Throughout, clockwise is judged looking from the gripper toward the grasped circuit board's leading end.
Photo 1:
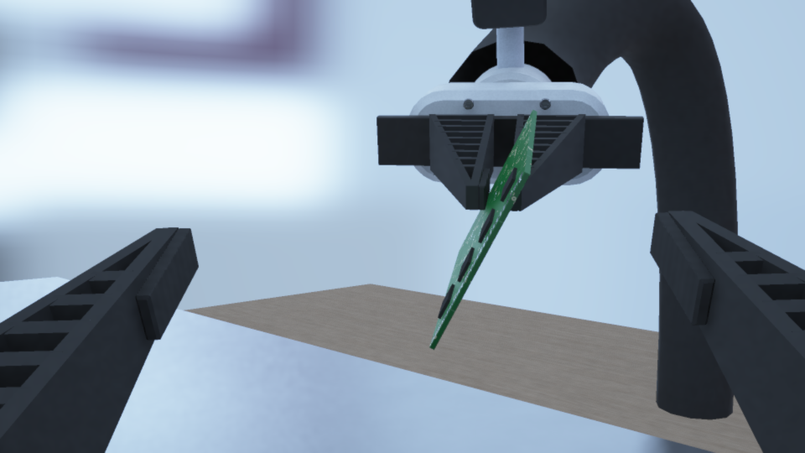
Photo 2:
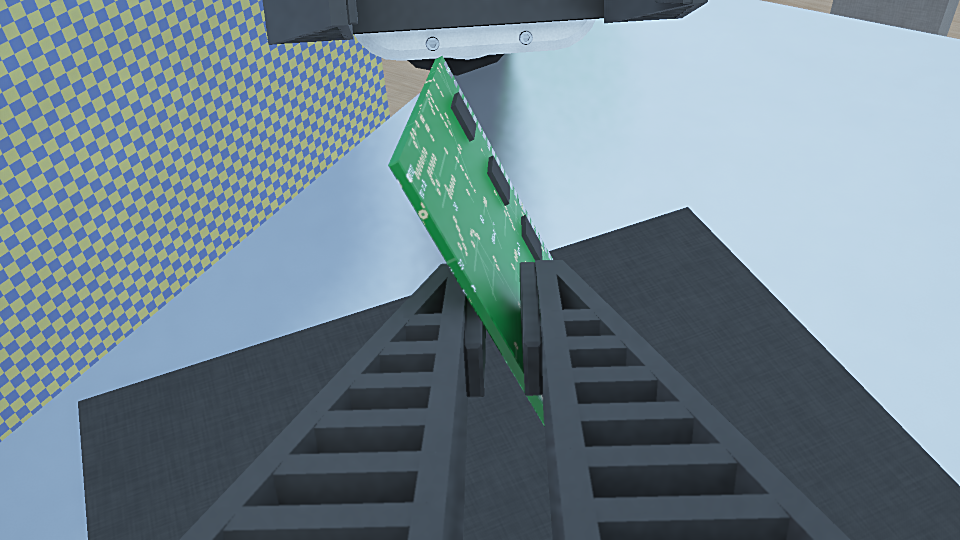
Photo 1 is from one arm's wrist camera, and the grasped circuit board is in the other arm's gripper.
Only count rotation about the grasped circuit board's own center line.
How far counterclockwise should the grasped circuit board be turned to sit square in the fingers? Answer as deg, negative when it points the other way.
-26
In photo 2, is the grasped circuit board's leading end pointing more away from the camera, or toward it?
Away
